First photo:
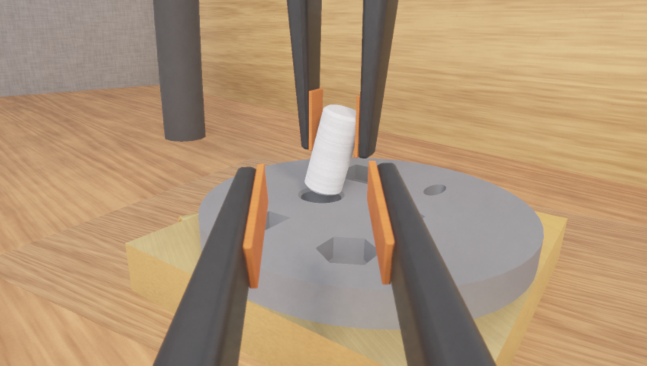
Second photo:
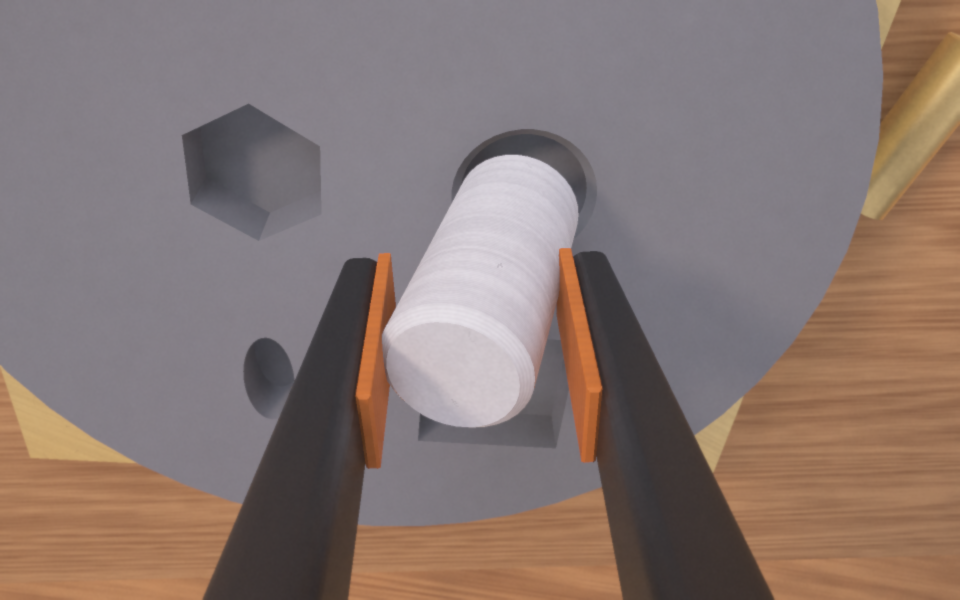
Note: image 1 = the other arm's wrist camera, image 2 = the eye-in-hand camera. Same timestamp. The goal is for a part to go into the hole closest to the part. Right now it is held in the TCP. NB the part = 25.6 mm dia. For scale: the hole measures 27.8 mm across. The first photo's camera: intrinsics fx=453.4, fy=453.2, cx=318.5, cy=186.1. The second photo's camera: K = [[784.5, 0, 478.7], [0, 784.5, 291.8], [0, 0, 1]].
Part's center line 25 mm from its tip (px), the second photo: (493, 271)

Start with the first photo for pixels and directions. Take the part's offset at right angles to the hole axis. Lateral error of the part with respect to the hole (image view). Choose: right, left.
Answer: Right

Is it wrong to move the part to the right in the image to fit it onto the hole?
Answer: Yes
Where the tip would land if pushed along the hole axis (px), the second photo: (517, 193)
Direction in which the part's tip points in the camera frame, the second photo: [0.23, -0.57, 0.79]
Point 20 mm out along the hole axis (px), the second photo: (531, 246)
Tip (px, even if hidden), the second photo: (519, 206)
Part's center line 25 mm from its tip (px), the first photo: (331, 154)
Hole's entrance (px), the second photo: (524, 197)
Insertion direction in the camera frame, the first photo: [-0.02, 0.94, 0.33]
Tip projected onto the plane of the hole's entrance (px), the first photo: (322, 195)
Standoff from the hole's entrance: 5.6 mm
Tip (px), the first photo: (322, 187)

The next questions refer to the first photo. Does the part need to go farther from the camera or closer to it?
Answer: Farther from the camera, by 1.5 mm.

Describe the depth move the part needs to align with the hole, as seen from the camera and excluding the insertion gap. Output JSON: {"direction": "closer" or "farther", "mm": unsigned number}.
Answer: {"direction": "farther", "mm": 1.5}
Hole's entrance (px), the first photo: (321, 194)

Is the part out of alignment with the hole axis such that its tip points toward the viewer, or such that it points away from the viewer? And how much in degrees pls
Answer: 7° away

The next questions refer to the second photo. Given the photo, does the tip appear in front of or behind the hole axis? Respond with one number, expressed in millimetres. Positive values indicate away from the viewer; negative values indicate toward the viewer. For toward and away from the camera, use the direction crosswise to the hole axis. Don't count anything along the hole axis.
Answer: -1.1

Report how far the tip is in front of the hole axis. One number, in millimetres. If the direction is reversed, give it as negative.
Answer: 1.1
